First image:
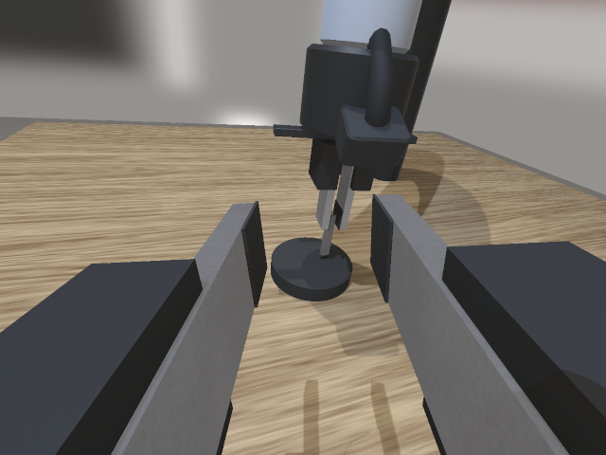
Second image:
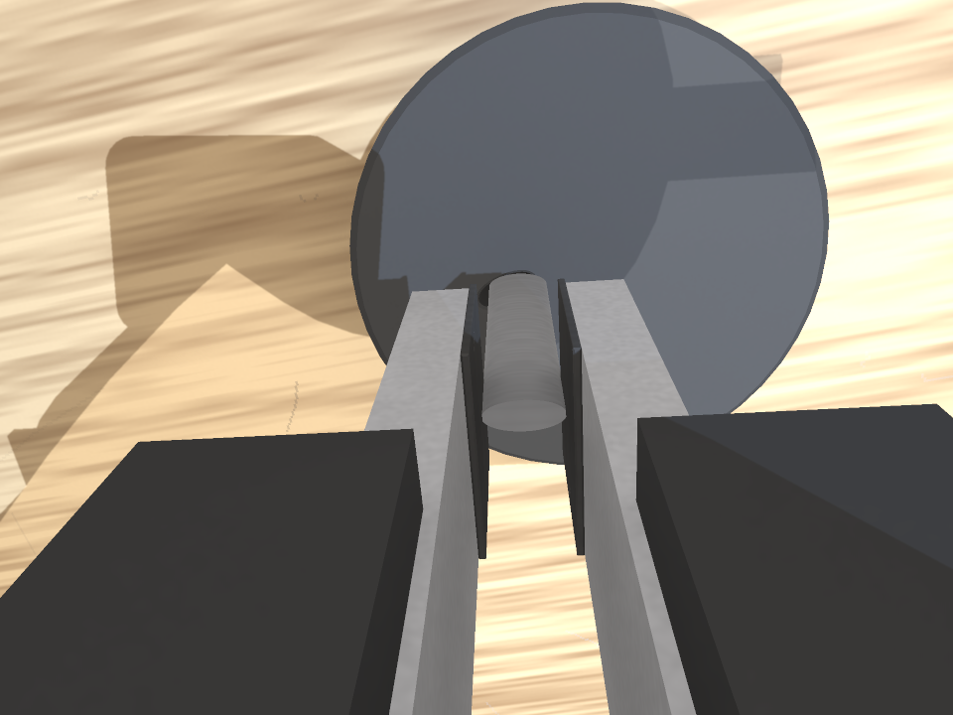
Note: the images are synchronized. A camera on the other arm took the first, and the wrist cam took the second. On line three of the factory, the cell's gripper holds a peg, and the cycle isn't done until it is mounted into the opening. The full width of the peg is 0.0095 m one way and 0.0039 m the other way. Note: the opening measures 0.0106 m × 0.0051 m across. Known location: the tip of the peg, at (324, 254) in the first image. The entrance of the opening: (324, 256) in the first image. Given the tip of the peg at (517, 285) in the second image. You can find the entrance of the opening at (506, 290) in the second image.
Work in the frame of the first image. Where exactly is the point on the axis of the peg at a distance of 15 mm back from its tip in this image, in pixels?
(326, 241)

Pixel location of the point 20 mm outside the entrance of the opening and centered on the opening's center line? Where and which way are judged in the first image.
(327, 240)

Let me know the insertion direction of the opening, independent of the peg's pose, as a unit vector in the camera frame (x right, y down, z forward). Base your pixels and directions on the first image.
[-0.10, 0.85, 0.52]

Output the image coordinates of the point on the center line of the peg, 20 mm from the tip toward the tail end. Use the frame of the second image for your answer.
(519, 330)

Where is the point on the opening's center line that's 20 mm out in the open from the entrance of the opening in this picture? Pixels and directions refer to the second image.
(506, 334)

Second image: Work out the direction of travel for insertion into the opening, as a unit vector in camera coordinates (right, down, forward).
[0.04, -0.41, 0.91]

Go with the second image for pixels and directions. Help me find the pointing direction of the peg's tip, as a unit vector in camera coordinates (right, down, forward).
[0.04, -0.41, 0.91]

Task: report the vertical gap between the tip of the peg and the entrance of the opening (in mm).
5.9

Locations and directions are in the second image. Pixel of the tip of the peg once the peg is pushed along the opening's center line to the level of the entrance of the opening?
(517, 274)

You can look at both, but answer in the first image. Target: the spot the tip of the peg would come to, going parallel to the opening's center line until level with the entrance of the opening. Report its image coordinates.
(323, 258)

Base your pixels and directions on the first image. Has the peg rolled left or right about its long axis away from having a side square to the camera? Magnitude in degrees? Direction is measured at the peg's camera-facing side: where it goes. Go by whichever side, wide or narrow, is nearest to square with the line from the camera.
Hard to tell from this view: probably between 2.0° right and 45.0° right. I'd look again from closer, or from another side.

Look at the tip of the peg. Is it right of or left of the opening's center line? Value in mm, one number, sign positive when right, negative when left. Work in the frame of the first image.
-0.9

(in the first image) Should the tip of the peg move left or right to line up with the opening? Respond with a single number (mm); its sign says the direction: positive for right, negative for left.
0.9

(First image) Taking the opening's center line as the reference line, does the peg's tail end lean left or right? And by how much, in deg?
0.0°

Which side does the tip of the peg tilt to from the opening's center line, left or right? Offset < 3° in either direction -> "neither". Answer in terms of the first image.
neither

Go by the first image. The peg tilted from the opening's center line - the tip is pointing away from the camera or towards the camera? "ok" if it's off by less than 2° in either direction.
ok

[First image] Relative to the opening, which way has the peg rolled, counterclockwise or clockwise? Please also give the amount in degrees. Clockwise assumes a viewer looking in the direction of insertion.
21.9° clockwise

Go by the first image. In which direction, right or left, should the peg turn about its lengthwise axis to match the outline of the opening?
right

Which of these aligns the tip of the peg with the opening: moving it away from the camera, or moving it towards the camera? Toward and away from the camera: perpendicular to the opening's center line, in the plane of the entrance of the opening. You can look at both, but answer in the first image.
away

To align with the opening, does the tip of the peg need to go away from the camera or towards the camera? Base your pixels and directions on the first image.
away

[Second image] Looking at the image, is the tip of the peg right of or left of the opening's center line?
right
